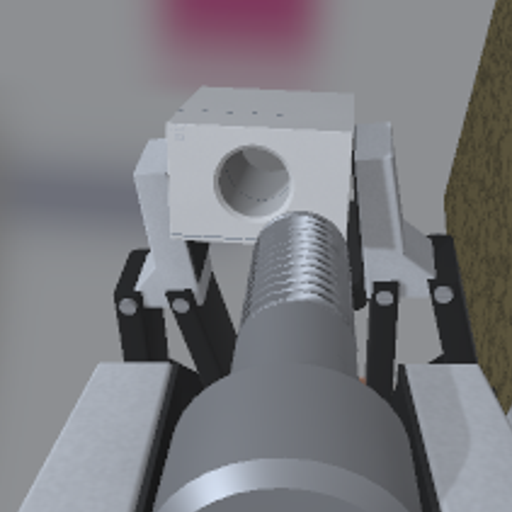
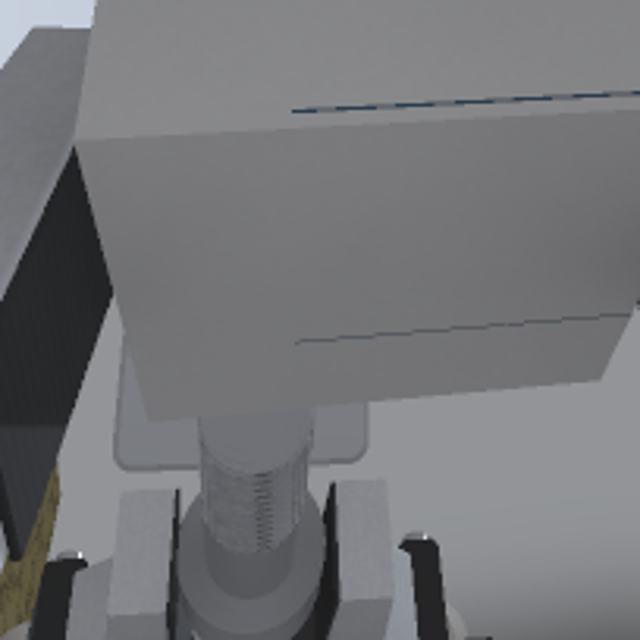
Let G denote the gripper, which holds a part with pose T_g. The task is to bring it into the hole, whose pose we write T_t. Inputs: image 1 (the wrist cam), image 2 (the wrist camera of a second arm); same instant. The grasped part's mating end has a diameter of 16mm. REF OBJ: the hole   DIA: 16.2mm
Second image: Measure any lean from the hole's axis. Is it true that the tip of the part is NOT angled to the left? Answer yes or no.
yes
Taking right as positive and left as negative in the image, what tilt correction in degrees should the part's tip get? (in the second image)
-3°
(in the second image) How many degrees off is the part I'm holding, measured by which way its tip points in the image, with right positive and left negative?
3°
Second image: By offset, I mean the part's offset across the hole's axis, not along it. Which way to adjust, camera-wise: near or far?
Near.
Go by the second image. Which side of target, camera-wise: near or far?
Far.
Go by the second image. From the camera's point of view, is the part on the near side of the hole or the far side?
The far side.
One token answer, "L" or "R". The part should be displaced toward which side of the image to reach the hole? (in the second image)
R
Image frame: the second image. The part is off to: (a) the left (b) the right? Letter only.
a
